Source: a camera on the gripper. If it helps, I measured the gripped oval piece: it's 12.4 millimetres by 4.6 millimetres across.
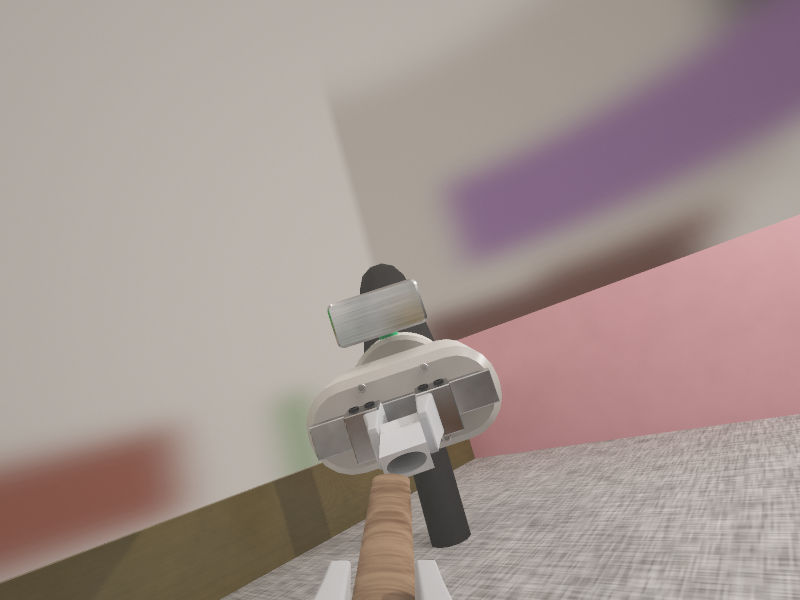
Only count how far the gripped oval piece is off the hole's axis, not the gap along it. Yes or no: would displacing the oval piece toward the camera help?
Yes
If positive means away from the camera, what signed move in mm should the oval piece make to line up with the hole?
-4.2 mm
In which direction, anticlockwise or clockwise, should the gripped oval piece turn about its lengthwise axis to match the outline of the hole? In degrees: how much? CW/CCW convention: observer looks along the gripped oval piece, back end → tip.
anticlockwise, 19 degrees
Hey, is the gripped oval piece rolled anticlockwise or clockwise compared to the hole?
clockwise
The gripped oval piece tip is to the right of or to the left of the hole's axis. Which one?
left
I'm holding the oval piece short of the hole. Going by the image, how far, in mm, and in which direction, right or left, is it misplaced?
5.8 mm, left
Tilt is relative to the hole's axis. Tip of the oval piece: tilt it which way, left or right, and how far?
2° to the left
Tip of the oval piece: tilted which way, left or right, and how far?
2° to the right
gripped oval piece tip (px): (391, 480)
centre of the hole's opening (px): (406, 463)
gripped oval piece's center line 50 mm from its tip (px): (385, 573)
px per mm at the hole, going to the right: 3.0
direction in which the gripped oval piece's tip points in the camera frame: [0.00, 0.04, 1.00]
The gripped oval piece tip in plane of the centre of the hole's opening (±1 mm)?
no
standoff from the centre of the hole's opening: 2.9 mm
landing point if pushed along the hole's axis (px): (390, 477)
